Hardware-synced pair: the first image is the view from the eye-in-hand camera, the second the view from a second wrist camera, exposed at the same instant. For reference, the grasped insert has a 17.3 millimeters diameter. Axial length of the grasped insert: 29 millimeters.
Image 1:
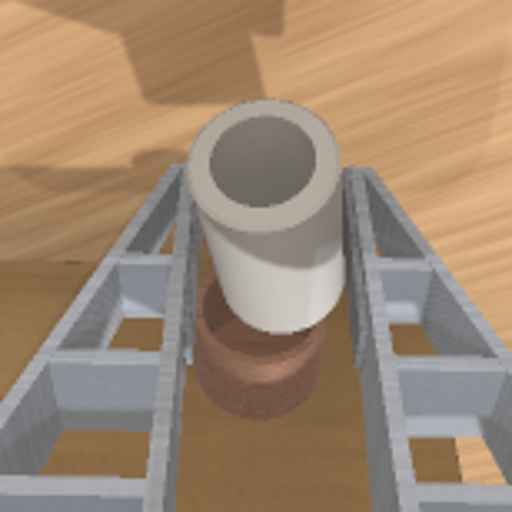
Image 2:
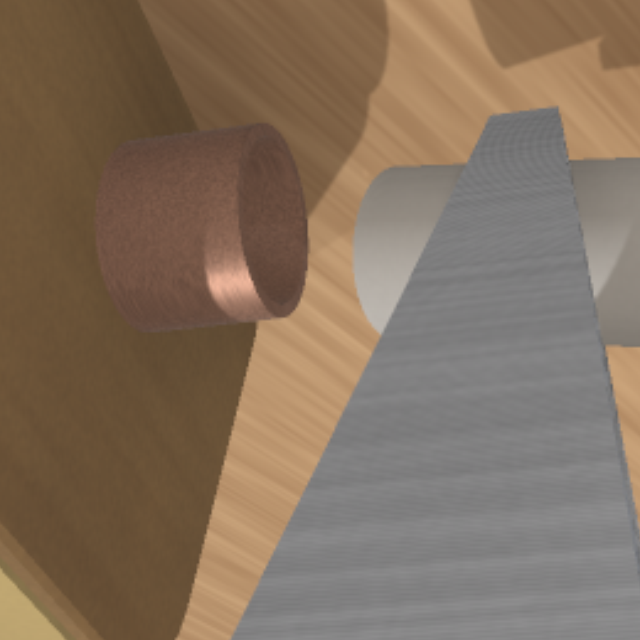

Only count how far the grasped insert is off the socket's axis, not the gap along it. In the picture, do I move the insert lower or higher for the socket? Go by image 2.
Move it higher in the picture.

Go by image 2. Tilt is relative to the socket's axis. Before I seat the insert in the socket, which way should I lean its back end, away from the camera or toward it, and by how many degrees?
Away from the camera, by 16 degrees.

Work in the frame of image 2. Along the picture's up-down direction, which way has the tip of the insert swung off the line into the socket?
Upward

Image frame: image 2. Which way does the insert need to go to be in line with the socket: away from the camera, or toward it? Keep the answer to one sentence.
It needs to go away from the camera.

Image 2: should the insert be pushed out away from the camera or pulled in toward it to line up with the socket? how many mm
pushed out away from the camera, 1.1 mm
